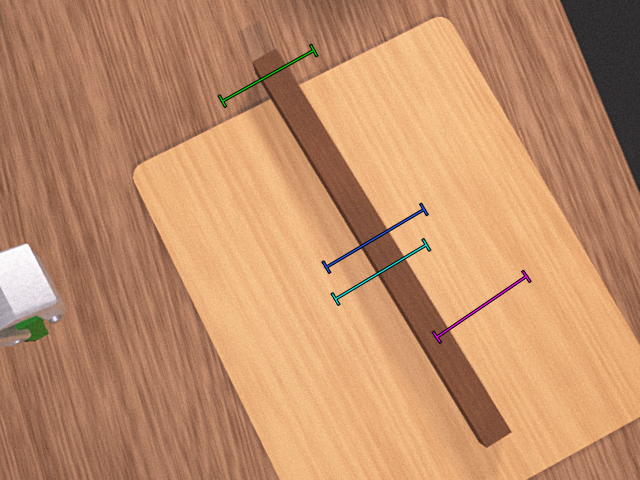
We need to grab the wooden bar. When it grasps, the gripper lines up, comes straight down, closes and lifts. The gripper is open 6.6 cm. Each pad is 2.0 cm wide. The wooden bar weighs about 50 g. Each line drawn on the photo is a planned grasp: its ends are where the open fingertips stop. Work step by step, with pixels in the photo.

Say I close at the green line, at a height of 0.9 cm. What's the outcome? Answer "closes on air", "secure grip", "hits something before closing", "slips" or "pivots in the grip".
Open fingertips: [222, 101] and [313, 50]
Way in: clear.
The fingers overlap it by 0.9 cm from their tips.
Width at the pads: 1.6 cm
Once gripped, the pads press on it head-on.
Weight: about 50 g
Center of mass: [375, 241], 12.6 cm horizontally from the middle of where it's gripped
The pads can hold that.
Answer: secure grip
